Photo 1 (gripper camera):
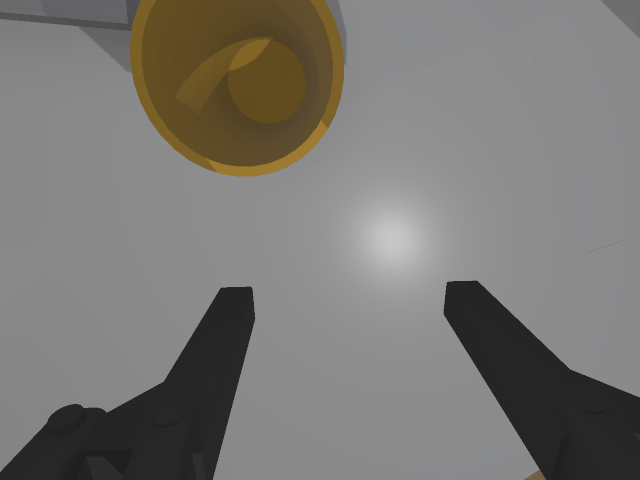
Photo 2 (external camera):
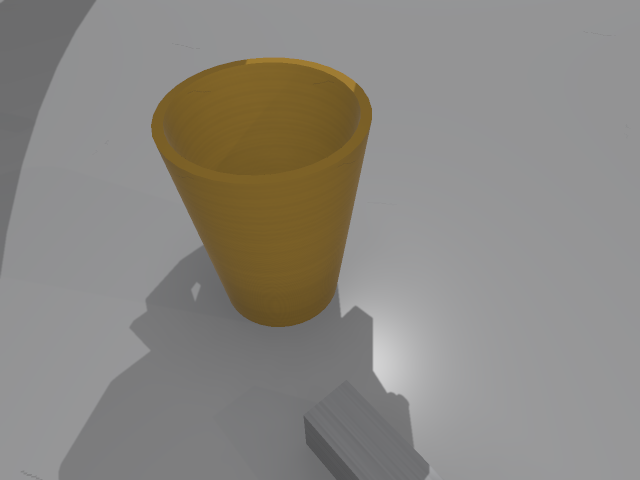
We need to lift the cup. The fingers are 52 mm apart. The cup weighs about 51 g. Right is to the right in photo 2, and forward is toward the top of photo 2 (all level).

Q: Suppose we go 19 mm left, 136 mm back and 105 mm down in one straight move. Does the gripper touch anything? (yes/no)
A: yes
